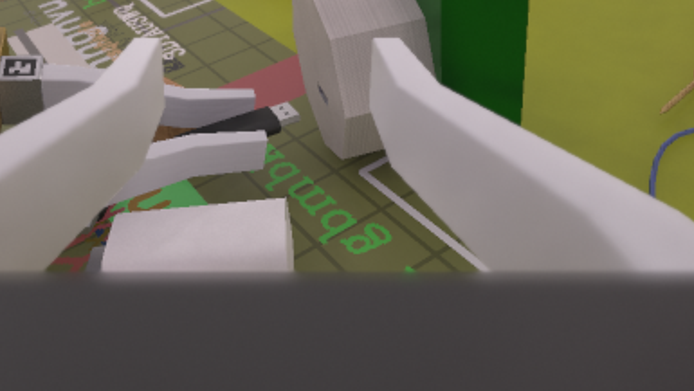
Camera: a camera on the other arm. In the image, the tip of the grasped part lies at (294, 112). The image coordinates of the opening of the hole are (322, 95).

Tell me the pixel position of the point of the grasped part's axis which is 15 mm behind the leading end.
(260, 123)
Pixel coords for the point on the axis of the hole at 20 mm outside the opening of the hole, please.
(276, 106)
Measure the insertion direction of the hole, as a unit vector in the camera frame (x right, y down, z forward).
[0.97, -0.23, 0.12]
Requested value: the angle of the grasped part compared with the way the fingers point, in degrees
15
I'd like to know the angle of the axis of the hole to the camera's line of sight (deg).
79
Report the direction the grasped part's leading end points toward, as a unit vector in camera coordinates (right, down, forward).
[0.93, -0.29, 0.24]
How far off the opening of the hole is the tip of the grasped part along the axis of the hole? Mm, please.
12.8 mm
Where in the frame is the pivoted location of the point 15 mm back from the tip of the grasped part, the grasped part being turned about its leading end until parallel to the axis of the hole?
(259, 120)
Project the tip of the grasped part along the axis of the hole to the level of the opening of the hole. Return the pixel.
(323, 105)
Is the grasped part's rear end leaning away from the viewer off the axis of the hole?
no
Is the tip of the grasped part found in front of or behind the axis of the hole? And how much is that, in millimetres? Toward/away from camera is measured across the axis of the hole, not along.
Hard to tell from this view: somewhere between 7.0 mm in front and 10.0 mm behind. A closer look or another angle would help.
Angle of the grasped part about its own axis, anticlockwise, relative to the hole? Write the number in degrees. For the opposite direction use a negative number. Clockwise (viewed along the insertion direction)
+8
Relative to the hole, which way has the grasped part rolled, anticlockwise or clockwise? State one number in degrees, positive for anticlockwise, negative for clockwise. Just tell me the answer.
+8
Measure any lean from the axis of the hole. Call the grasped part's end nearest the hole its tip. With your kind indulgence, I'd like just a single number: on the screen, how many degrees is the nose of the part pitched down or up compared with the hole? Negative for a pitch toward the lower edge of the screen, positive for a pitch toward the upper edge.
+4°
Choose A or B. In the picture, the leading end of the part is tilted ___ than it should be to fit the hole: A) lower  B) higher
B
